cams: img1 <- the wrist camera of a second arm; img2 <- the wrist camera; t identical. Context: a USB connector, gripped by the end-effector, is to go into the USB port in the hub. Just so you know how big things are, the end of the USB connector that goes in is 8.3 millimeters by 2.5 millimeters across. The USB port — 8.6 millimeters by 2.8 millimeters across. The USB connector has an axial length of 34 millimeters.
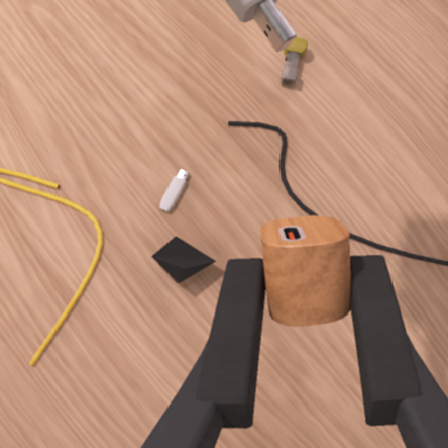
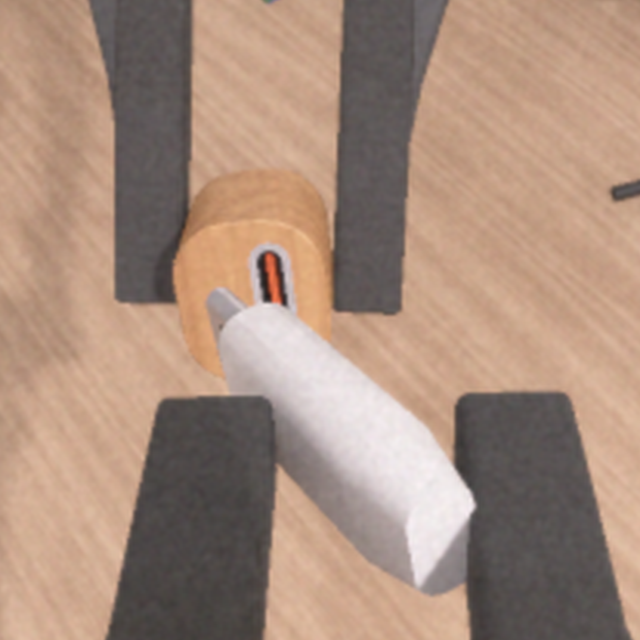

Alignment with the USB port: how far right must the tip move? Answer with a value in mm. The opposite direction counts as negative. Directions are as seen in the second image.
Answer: +4
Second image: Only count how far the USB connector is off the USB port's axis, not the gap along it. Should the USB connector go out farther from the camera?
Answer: Yes
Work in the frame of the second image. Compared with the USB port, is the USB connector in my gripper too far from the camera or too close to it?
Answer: It's too close to the camera.
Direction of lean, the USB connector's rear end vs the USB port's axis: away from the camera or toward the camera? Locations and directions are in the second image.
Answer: toward
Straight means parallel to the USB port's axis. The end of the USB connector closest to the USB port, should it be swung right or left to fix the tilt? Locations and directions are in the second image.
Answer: It should be swung right.
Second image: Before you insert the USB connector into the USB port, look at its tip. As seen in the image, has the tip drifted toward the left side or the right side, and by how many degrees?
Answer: The left side, 27 degrees
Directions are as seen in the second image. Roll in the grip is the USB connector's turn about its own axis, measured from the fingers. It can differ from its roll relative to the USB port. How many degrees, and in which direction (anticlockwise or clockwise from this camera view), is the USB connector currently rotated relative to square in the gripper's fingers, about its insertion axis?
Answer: 10°, anticlockwise
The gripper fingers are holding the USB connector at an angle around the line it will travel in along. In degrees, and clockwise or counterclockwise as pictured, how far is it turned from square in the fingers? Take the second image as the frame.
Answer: 10 degrees, counterclockwise
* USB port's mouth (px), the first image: [291, 233]
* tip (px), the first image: [286, 44]
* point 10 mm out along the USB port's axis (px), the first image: [287, 181]
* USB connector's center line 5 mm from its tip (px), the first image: [268, 18]
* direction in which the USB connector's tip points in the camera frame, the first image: [0.54, 0.75, 0.39]
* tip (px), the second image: [226, 331]
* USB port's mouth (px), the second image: [272, 285]
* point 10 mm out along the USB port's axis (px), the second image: [267, 328]
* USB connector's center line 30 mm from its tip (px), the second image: [410, 509]
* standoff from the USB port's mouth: 33 mm
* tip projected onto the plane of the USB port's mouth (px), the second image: [254, 183]
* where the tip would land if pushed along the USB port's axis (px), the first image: [302, 253]
